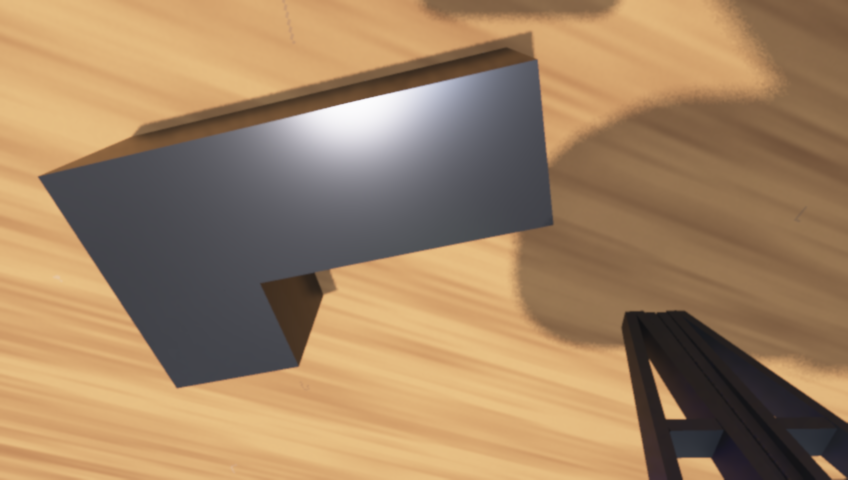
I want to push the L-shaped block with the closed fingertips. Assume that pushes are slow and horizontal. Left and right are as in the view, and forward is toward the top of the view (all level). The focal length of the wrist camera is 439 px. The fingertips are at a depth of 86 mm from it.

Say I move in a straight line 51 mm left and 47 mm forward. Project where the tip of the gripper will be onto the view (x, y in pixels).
(378, 57)

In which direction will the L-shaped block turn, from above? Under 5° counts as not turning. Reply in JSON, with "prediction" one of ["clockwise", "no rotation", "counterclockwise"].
{"prediction": "counterclockwise"}
